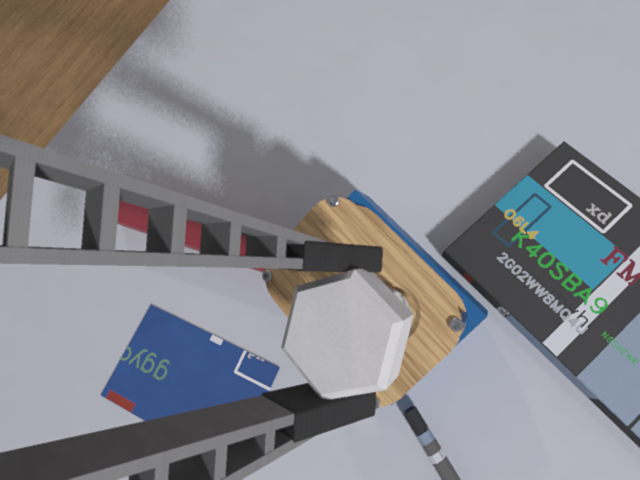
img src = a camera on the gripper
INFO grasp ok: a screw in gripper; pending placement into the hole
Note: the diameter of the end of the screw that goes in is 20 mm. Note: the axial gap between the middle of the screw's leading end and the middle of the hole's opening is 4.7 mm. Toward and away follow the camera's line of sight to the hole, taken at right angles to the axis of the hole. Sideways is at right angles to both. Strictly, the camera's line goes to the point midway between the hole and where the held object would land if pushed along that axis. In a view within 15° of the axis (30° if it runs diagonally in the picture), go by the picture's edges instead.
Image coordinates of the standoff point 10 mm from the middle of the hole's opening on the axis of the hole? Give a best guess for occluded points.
(382, 314)
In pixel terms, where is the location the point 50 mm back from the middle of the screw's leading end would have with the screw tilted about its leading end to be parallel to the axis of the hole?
(338, 334)
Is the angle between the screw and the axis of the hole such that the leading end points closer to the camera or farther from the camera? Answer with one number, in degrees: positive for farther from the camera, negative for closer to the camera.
0
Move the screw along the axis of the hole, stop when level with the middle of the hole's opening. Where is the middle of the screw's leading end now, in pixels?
(389, 311)
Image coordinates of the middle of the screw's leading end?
(386, 313)
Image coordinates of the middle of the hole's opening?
(389, 311)
